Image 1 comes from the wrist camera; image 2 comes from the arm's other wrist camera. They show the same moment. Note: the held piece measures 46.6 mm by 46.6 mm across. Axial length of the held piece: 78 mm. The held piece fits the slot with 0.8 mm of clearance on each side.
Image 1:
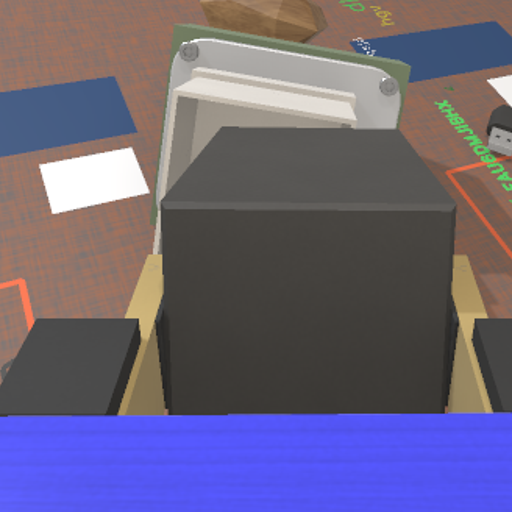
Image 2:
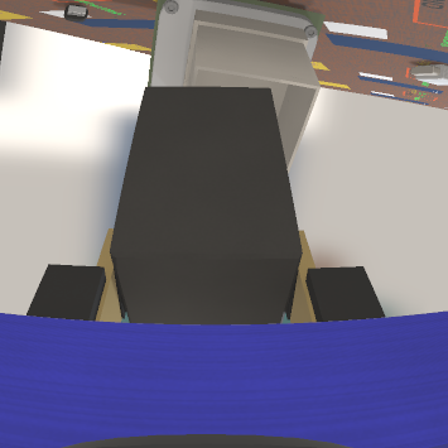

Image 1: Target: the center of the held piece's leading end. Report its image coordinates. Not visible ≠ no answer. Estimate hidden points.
(309, 211)
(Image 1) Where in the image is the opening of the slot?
(252, 193)
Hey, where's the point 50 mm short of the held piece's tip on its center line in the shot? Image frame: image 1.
(309, 279)
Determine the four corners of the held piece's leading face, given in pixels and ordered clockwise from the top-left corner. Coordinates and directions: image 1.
(225, 129), (394, 131), (388, 289), (228, 289)
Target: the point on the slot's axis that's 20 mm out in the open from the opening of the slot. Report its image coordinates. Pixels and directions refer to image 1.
(246, 213)
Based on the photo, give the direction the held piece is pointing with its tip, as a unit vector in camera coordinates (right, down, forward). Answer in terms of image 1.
[-0.05, -0.21, 0.98]
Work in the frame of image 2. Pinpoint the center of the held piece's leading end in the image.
(207, 135)
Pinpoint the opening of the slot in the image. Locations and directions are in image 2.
(245, 127)
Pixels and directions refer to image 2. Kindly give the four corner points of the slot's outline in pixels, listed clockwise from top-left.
(198, 69), (316, 89), (284, 176), (181, 162)
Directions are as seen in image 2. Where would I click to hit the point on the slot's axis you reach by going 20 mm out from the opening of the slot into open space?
(248, 157)
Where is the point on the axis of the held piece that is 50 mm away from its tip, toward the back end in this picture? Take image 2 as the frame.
(206, 230)
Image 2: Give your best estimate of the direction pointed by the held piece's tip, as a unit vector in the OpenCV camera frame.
[-0.03, -0.68, 0.74]
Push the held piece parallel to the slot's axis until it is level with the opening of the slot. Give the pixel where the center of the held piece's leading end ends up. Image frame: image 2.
(207, 121)
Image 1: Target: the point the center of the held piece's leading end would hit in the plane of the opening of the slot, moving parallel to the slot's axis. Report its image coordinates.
(309, 203)
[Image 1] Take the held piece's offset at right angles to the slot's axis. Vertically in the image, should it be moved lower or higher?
Higher
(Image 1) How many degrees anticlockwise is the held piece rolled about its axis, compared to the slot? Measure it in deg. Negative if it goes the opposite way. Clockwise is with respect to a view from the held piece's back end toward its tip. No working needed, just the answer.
+9
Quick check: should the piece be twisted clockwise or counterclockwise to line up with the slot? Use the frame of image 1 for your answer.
clockwise
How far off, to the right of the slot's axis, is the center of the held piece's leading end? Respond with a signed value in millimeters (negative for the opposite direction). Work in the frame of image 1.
+16
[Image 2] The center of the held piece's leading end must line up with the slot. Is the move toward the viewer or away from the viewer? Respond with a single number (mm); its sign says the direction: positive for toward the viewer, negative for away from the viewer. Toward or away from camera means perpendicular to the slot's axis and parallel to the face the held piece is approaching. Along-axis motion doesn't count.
-4
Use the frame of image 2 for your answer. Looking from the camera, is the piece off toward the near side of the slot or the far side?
Near side
